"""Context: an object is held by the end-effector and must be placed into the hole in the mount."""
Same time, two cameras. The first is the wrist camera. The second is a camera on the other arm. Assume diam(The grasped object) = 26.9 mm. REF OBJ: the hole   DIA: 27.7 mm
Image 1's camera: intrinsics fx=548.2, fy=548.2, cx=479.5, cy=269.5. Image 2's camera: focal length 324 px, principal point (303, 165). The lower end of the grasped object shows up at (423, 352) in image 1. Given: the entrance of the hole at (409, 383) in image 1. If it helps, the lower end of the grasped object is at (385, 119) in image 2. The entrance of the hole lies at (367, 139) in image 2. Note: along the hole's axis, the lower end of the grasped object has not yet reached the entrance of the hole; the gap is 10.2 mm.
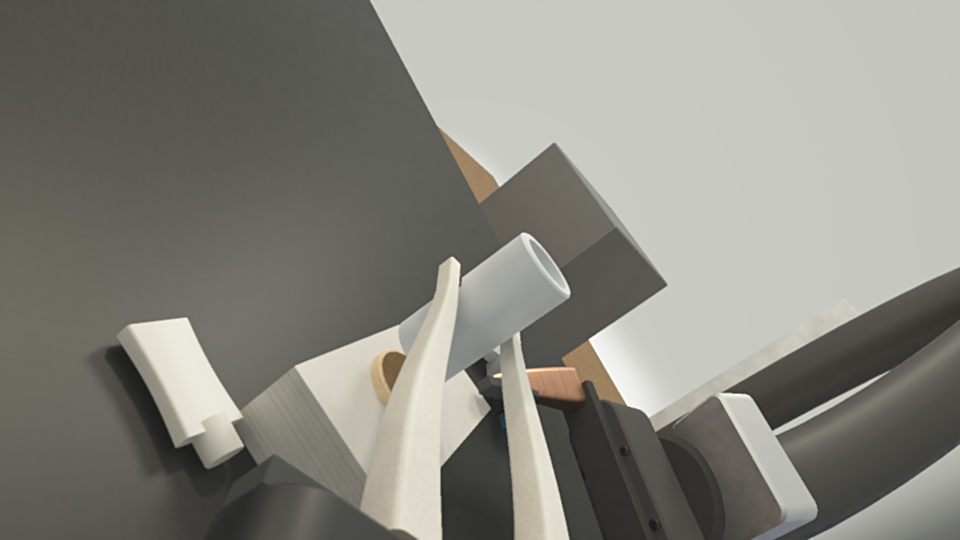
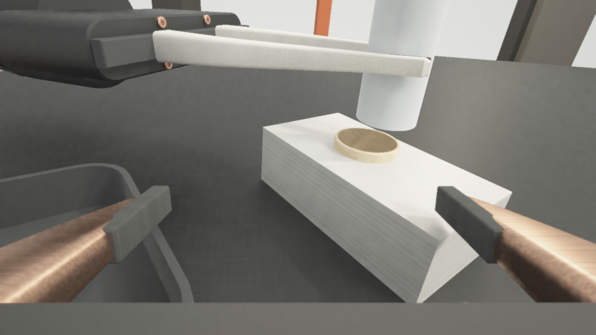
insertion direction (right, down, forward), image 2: [-0.09, 0.88, 0.47]
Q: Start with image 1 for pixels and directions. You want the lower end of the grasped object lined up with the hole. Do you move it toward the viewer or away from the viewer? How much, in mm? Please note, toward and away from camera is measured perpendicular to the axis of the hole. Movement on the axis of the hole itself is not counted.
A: toward, 3.4 mm
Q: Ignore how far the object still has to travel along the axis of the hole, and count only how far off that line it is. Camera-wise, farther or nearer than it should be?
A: Farther
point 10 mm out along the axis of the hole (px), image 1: (429, 368)
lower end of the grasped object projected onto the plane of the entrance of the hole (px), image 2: (381, 139)
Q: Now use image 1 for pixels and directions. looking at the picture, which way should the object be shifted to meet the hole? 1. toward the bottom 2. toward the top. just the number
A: 1
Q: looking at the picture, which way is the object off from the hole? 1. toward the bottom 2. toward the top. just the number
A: 2
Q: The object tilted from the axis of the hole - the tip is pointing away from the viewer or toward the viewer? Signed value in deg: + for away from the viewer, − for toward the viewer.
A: 0
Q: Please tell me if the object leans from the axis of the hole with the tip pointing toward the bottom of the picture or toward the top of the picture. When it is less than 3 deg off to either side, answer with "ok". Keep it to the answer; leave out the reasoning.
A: ok
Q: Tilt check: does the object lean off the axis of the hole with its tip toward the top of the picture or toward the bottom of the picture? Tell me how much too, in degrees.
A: up, 1 deg
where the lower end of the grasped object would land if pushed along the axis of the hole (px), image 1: (403, 367)
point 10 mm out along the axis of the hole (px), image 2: (371, 119)
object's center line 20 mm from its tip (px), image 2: (395, 74)
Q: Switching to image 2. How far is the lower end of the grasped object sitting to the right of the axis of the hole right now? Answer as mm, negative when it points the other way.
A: 6.2
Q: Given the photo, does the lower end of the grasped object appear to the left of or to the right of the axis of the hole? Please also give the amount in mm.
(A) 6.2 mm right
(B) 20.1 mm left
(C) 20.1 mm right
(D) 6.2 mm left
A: A
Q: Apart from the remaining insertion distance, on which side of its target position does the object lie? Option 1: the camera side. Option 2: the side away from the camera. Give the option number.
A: 2
